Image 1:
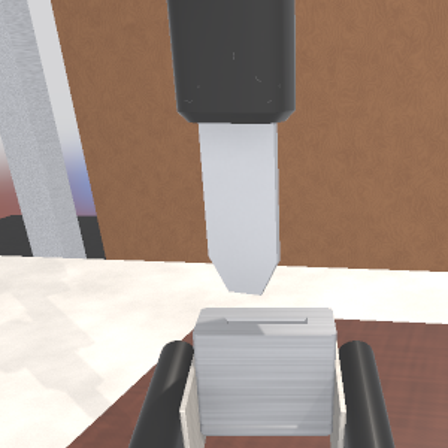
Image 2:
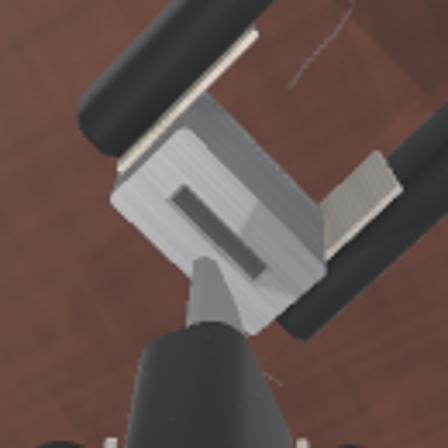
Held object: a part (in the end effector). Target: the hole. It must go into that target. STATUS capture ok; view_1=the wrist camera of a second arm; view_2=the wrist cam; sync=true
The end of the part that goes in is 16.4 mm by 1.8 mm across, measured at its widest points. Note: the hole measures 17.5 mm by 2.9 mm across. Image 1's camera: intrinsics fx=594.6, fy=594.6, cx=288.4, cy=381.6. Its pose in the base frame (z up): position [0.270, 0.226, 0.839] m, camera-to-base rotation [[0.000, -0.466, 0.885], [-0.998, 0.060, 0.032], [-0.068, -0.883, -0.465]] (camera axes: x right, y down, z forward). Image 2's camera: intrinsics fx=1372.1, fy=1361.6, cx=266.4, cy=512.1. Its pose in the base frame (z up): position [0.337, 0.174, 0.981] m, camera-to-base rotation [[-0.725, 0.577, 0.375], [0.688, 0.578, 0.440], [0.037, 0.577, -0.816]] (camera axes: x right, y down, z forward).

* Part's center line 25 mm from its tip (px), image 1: [239, 176]
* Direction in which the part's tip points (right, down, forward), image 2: [0.00, -0.55, 0.84]
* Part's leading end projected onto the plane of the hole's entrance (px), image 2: [225, 270]
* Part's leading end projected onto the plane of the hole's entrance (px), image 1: [246, 315]
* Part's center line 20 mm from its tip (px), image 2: [219, 344]
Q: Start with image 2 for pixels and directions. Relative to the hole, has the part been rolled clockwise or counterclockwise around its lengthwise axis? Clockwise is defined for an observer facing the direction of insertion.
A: Clockwise
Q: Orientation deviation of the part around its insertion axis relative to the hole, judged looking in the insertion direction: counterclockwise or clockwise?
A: clockwise
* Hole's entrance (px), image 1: [265, 320]
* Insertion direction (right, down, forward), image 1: [0.00, 0.89, 0.46]
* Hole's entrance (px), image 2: [219, 235]
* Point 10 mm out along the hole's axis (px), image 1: [264, 277]
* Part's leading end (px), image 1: [245, 292]
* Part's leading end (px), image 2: [223, 284]
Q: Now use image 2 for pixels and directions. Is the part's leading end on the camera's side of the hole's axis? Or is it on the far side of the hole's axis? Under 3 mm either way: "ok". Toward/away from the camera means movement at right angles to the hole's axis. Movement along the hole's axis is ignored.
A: Far side
